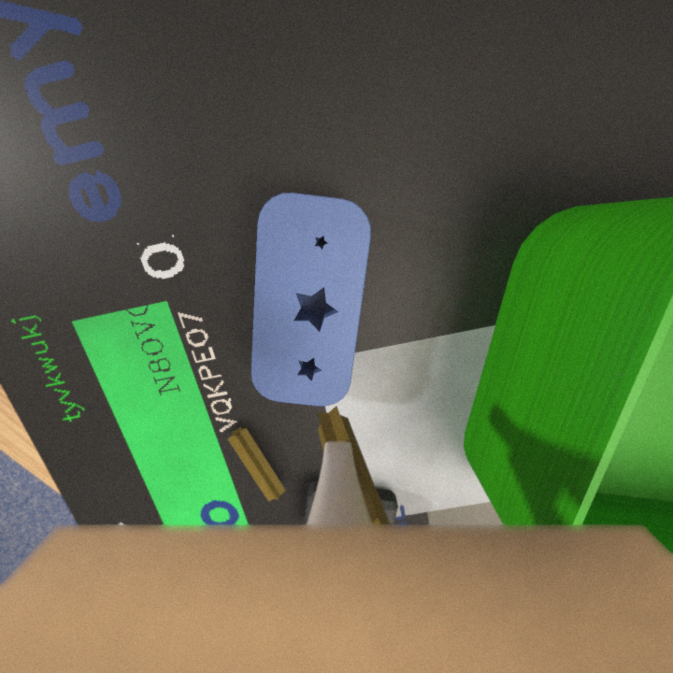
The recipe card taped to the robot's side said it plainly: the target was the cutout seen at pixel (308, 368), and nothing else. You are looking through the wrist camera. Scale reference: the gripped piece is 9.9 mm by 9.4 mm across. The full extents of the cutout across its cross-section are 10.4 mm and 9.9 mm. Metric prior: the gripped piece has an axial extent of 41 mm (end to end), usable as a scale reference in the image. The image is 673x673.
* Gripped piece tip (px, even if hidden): (331, 418)
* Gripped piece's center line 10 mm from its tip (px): (337, 439)
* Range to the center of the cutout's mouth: 13.8 cm
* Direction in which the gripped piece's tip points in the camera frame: [-0.20, -0.36, 0.91]
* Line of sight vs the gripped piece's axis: 37°
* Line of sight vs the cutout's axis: 23°
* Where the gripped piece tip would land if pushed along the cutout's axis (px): (333, 374)

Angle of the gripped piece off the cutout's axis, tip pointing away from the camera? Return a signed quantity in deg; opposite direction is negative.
-3

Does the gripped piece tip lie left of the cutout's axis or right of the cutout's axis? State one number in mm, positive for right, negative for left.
+9.9

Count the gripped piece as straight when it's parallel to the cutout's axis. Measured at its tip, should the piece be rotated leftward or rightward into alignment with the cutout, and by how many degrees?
Rightward, 12°

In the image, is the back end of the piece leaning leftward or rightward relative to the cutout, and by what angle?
Rightward, 12°

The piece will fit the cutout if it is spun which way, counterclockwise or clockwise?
clockwise

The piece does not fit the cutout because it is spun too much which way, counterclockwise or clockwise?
counterclockwise

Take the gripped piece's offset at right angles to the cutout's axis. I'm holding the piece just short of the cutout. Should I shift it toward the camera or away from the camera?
I should shift it toward the camera.
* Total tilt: 13°
